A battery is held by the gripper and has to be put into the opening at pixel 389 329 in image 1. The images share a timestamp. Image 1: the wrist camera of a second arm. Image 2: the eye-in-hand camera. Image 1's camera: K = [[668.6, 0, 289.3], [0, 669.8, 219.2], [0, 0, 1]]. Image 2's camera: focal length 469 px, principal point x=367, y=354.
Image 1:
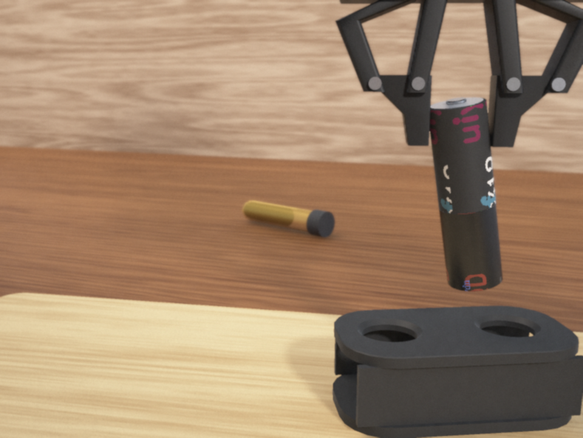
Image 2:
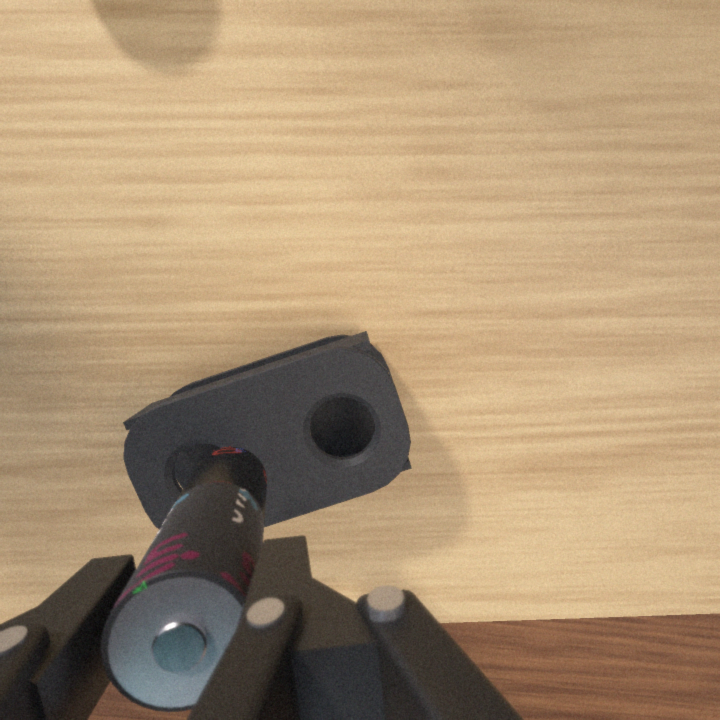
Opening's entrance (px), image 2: x=342, y=430
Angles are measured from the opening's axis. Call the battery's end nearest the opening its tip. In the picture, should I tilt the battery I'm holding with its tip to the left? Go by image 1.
Yes
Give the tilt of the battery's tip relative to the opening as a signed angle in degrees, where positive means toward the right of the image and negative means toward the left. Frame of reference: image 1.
+9°
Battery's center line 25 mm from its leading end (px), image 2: x=219, y=516
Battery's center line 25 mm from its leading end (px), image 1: x=468, y=220
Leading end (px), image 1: x=474, y=280
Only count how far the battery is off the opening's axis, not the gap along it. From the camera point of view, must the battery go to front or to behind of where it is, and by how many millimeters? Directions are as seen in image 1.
To front, 9 mm
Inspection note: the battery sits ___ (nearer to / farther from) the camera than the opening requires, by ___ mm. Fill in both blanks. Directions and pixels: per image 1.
Farther from, 9 mm
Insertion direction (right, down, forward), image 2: [-0.03, -0.18, 0.98]
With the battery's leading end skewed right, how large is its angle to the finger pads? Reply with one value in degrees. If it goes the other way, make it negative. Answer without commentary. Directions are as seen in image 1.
10
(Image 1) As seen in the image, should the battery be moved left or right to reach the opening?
Left
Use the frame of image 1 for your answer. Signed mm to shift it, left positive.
32 mm
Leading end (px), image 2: x=229, y=482
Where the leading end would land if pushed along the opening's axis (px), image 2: x=245, y=455
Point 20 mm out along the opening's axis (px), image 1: x=391, y=281
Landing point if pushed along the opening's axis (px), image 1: x=471, y=328
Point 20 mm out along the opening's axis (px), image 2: x=340, y=454
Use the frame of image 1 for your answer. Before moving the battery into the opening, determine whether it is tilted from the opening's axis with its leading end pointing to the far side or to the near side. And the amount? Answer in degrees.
7 deg to the far side
